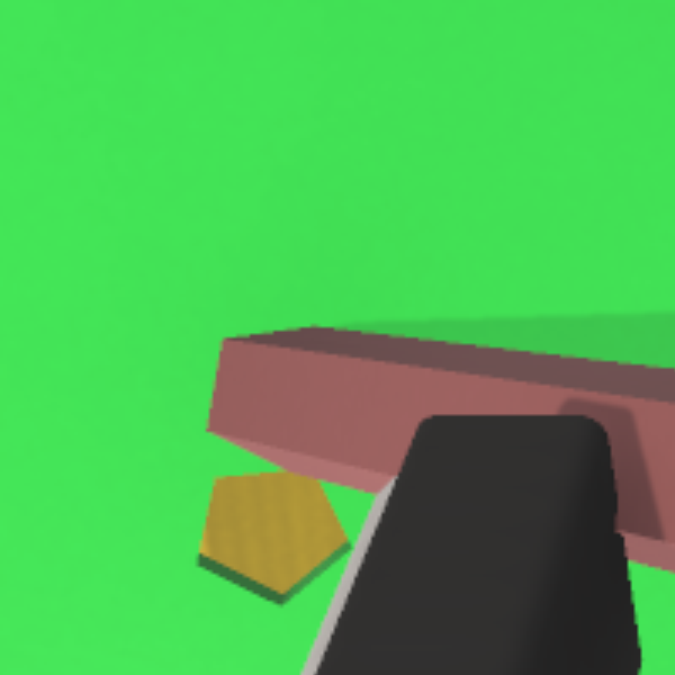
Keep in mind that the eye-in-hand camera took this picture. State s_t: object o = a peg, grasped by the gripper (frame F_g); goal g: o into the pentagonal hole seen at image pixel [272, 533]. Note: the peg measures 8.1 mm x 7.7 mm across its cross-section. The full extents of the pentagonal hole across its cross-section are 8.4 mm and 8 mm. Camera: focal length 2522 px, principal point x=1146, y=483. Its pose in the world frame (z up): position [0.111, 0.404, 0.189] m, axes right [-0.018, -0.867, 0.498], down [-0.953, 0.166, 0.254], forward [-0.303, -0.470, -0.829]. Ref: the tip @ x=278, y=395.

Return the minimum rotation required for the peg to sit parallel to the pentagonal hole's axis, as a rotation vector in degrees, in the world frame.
[-20, -8, 2]
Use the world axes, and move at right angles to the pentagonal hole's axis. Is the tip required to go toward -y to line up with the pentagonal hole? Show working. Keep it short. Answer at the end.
Move to the right ≈ 0.3 mm, along [-0.20, -0.96, 0.22]
Move away from the viewer ≈ 9.1 mm, along [-0.98, 0.19, -0.04]
y: 0.3 × -0.96 + 9.1 × 0.19 = 1.4 mm
Answer: no
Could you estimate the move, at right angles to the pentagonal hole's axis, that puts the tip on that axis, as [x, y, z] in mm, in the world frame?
[-9.0, 1.4, -0.3]
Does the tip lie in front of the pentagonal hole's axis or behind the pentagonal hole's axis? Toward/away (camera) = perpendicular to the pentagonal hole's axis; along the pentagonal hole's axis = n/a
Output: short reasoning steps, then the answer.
Tip at x=278, y=395, pentagonal hole at x=272, y=533
Gap along the axis ≈ 4.0 mm
Pushed straight in, it lands at x=279, y=377
Its miss has a component of 156.4 px toward the viewer
Scale that way ≈ 17.19 px/mm
Offset = 156.4 / 17.19 = 9.1 mm
Answer: in front
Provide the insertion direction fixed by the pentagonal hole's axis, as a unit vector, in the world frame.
[0.00, -0.22, -0.97]
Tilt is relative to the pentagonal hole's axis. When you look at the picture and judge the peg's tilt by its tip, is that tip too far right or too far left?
The tip is too far left.
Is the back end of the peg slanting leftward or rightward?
It slants rightward.
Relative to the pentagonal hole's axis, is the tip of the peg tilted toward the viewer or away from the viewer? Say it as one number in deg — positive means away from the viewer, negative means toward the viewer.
13
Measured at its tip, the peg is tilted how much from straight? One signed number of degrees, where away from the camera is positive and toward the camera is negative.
+13°
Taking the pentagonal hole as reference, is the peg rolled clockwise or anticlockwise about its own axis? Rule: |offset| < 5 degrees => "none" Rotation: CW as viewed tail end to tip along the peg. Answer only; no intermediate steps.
none
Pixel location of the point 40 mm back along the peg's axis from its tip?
x=592, y=454
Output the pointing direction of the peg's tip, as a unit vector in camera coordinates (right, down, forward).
[-0.60, -0.09, 0.80]
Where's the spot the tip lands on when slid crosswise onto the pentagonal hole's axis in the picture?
x=270, y=555
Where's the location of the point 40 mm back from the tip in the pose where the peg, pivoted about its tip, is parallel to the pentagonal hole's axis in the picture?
x=254, y=651
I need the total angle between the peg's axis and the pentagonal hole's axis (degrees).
22 degrees
